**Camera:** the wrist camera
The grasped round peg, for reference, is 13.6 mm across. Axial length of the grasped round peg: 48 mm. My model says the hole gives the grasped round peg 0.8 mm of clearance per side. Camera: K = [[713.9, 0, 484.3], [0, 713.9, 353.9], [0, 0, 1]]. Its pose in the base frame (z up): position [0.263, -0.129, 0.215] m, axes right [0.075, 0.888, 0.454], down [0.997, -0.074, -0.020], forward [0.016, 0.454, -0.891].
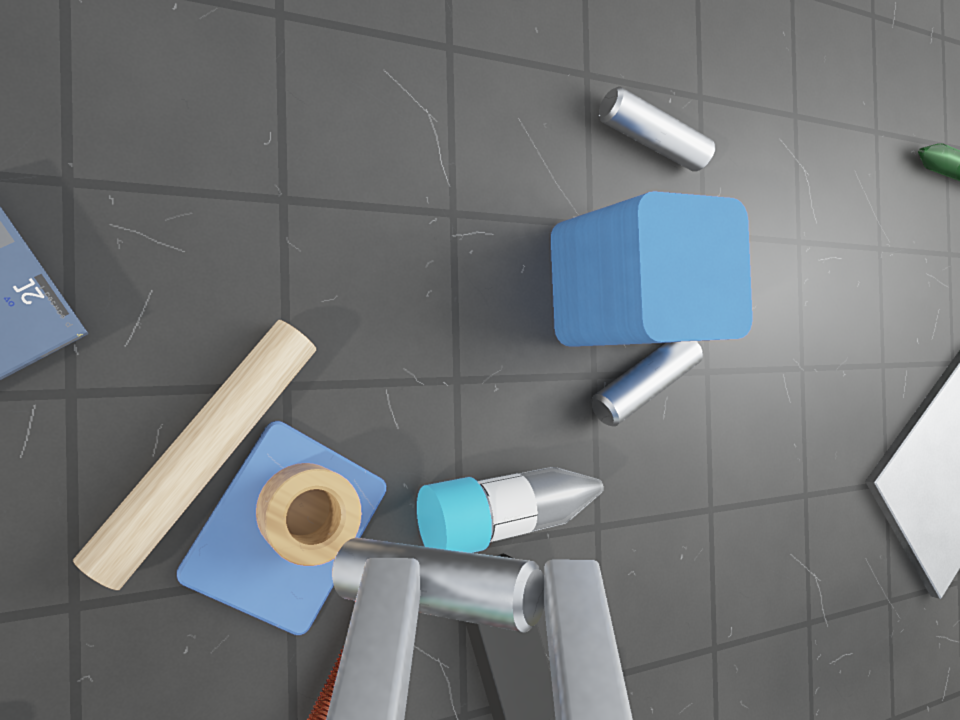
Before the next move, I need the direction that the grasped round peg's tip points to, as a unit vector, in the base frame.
[-0.03, -0.55, -0.84]
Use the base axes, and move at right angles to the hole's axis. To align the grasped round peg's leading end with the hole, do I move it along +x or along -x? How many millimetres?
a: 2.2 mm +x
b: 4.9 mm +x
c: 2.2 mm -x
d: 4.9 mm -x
d
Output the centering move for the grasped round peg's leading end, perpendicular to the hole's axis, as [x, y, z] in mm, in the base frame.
[-4.9, 1.2, 0.0]
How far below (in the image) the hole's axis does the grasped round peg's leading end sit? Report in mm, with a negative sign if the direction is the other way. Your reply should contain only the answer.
5.0
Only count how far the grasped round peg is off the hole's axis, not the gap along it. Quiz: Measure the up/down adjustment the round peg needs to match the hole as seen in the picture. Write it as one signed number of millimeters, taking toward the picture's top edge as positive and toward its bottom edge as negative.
+5.0 mm
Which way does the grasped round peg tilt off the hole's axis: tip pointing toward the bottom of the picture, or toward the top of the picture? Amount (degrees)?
1° down
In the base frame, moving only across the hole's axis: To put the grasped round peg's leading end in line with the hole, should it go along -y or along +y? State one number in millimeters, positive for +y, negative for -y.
1.2
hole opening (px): [315, 517]
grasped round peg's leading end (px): [347, 567]
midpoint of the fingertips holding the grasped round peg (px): [481, 575]
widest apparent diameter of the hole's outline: 58 px
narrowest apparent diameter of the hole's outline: 53 px
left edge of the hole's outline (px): [286, 520]
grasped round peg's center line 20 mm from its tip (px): [419, 578]
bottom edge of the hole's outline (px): [314, 545]
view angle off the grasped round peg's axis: 51°
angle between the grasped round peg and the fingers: 64°
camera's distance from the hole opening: 20.7 cm
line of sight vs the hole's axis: 18°
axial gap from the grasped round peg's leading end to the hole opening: 34.6 mm
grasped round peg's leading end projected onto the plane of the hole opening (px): [312, 536]
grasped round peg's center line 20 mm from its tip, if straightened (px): [375, 590]
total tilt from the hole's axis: 33°
